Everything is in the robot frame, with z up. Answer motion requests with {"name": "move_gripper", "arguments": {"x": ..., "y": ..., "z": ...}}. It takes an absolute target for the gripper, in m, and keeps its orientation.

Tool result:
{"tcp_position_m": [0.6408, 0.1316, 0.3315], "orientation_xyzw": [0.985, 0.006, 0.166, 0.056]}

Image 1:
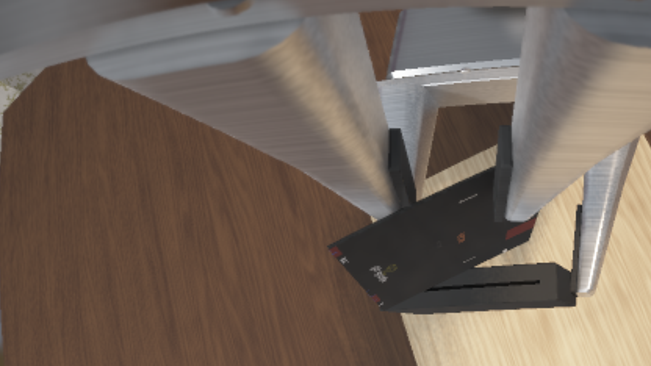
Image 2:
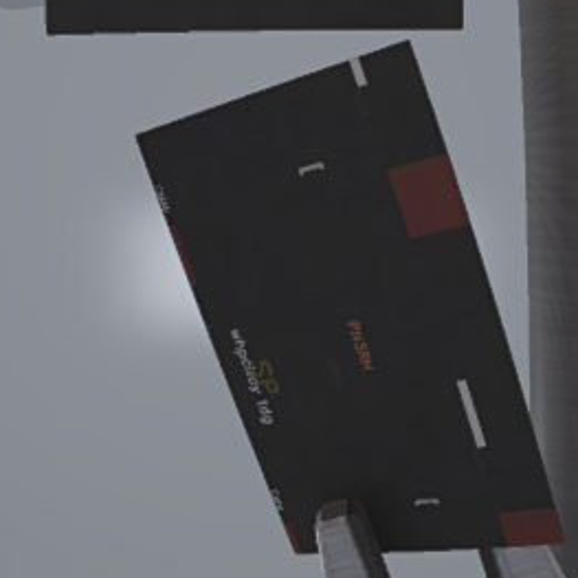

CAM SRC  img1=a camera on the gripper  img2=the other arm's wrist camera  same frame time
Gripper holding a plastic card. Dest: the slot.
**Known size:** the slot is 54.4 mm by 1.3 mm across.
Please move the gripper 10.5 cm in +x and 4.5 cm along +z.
{"name": "move_gripper", "arguments": {"x": 0.7458, "y": 0.1316, "z": 0.3765}}

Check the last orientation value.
[0.985, 0.006, 0.166, 0.056]
